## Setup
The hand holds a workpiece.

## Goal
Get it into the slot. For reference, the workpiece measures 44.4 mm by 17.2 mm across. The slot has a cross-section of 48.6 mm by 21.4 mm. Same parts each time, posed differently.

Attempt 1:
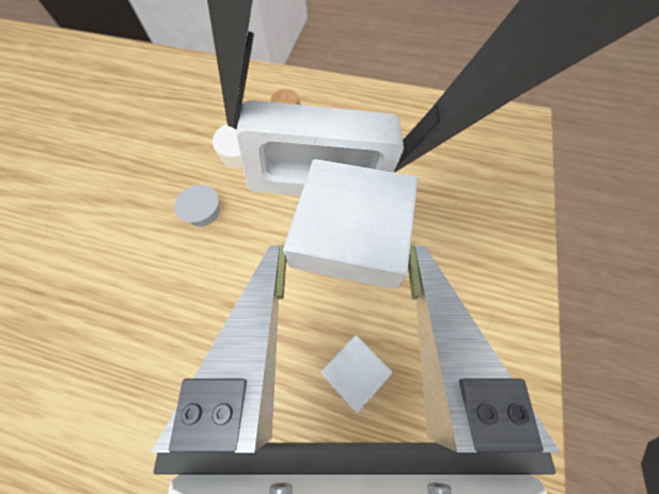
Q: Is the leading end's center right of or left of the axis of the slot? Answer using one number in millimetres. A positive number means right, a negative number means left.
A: +17.8
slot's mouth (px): [321, 167]
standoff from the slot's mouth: 4.9 mm

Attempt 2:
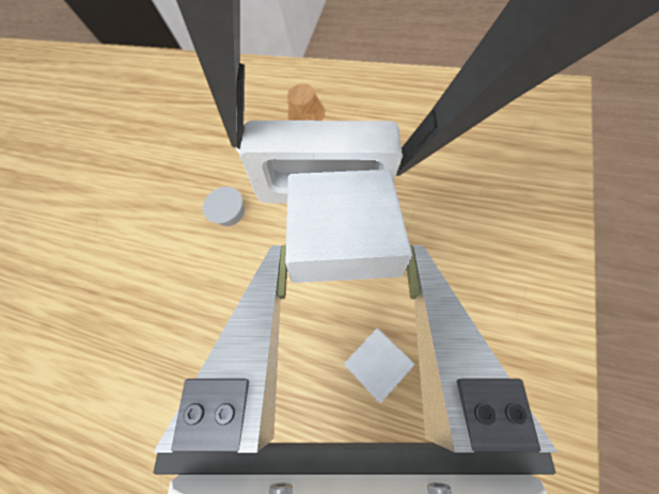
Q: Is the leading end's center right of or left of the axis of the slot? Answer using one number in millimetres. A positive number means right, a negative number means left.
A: +7.2
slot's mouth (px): [323, 178]
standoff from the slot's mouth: 3.0 mm

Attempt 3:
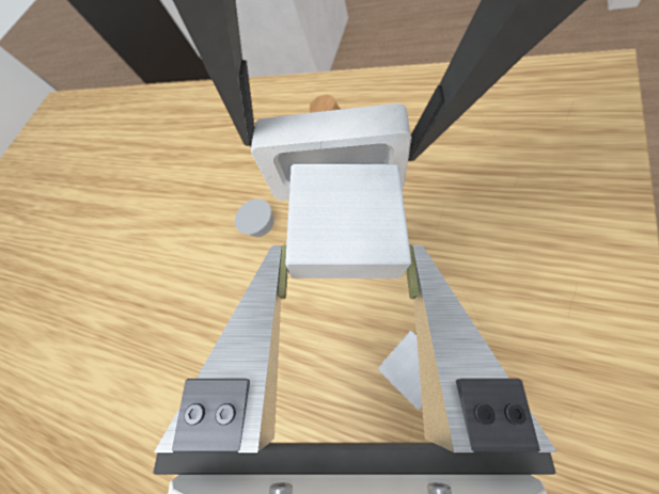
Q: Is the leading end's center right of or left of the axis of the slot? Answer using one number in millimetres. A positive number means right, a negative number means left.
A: +4.3
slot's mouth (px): [334, 168]
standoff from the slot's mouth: 6.6 mm
